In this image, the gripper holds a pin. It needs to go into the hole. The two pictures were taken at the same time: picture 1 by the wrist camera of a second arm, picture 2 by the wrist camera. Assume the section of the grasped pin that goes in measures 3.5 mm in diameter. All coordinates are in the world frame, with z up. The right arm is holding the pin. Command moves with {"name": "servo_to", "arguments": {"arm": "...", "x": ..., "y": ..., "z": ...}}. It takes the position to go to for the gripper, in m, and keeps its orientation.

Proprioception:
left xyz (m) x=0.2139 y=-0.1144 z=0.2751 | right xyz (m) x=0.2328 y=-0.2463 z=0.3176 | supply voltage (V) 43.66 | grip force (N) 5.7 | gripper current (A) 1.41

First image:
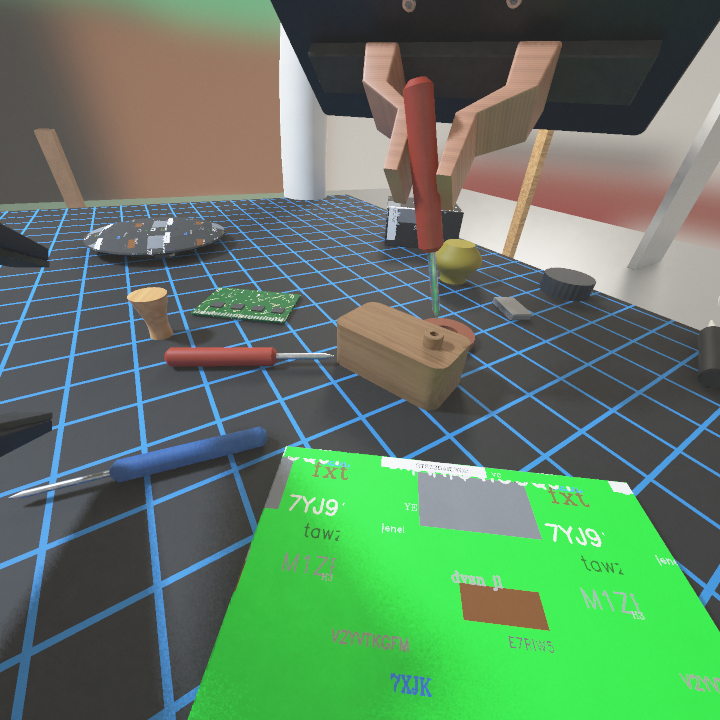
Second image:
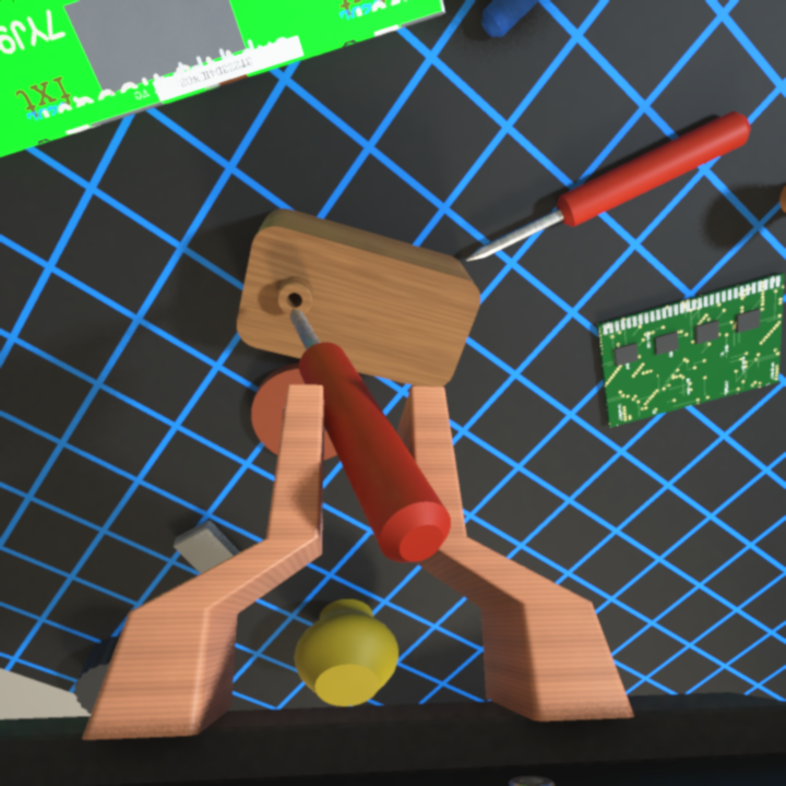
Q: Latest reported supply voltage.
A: 43.66 V
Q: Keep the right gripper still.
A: {"name": "servo_to", "arguments": {"arm": "right", "x": 0.2328, "y": -0.2463, "z": 0.3176}}
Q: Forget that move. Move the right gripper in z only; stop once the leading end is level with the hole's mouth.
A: {"name": "servo_to", "arguments": {"arm": "right", "x": 0.2328, "y": -0.2463, "z": 0.3099}}
